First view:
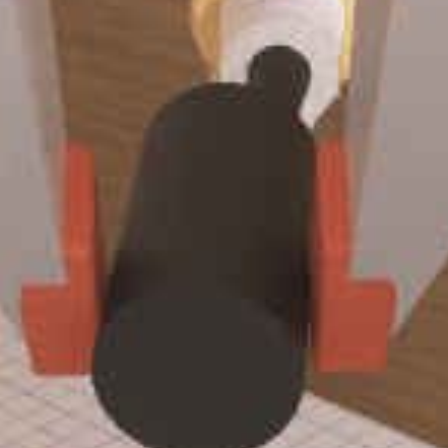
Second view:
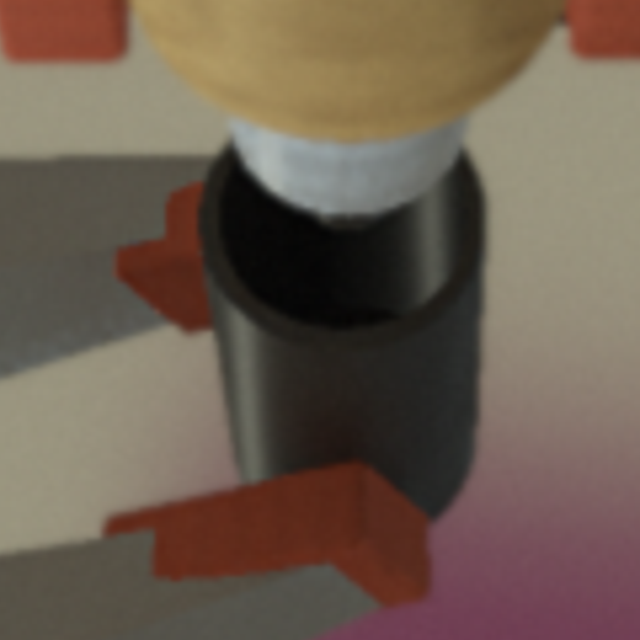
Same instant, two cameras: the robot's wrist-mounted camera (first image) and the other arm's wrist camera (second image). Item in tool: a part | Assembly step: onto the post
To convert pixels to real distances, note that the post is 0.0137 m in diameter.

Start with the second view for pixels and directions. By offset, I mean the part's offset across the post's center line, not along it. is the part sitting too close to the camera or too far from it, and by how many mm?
too far from the camera, 4.1 mm
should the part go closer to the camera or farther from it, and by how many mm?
closer to the camera, 4.1 mm
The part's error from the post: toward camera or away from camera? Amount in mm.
Away from camera, 4.1 mm.
